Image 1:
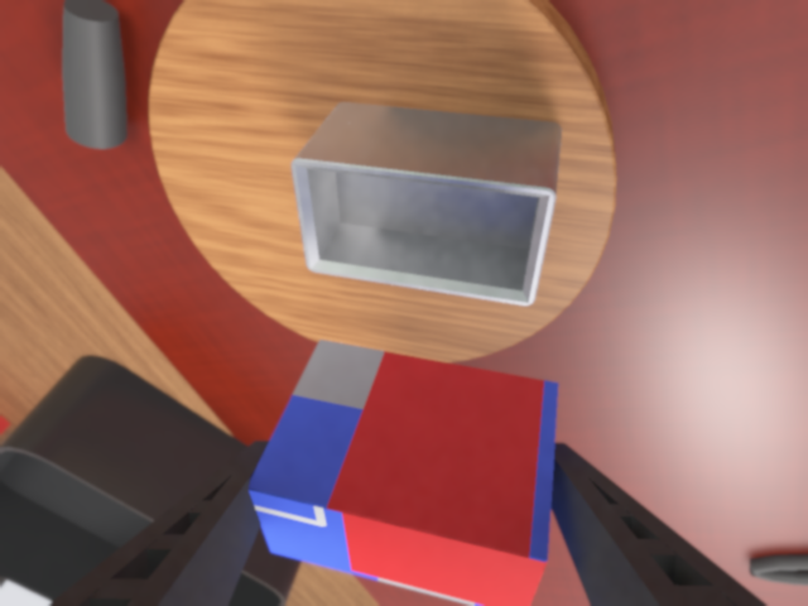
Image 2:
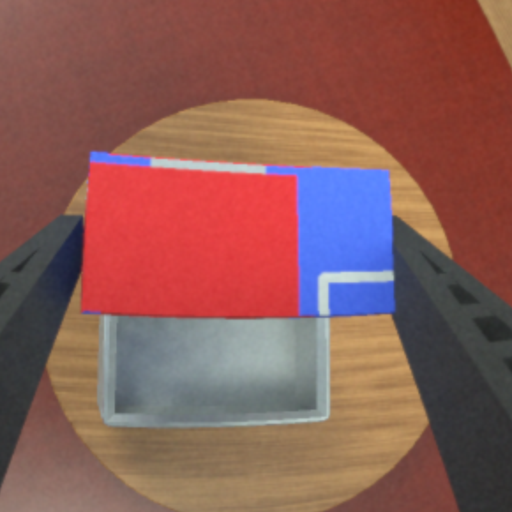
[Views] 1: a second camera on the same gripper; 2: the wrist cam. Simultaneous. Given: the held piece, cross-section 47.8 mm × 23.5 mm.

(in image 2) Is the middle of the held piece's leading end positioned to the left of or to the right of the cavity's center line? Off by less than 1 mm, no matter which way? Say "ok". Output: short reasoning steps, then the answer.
Leading end at (203,260), cavity at (221,364)
Gap along the axis ≈ 24.4 mm
Pushed straight in, it lands at (183,269)
Its miss has a component of 38.9 px left
Scale that way ≈ 4.2 px/mm
Offset = 38.9 / 4.2 = 9.3 mm
Final answer: Left
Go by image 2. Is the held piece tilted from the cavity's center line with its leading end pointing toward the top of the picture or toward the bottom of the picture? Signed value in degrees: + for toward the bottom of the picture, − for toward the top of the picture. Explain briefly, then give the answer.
Leading end at (203,260)
30 mm back along its center line: (241,243)
If it were straight, that would be at (241,242)
The difference has a component of 0.2 px toward the bottom of the picture
At about 6.36 px/mm, that's 0.2 / 6.36 = 0.0 mm
Its back end leans asin(0.0 / 30) = 0° that way
Final answer: 0
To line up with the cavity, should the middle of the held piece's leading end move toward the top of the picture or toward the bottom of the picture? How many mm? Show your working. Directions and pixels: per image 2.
Leading end at (203,260), cavity at (221,364)
Gap along the axis ≈ 24.4 mm
Pushed straight in, it lands at (183,269)
Its miss has a component of 94.8 px toward the top of the picture
Scale that way ≈ 4.17 px/mm
Offset = 94.8 / 4.17 = 22.7 mm
Final answer: Down, 22.7 mm
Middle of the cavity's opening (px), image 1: (416,236)
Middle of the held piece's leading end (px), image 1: (432,396)
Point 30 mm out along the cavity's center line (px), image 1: (378,331)
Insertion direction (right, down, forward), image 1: [0.25, -0.66, 0.71]
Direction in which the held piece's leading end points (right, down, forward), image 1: [0.25, -0.66, 0.71]
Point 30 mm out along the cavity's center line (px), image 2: (257,374)
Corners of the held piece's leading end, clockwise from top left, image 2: (86,195), (314,208), (316,318), (79,313)
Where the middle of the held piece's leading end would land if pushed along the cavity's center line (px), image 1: (453,318)
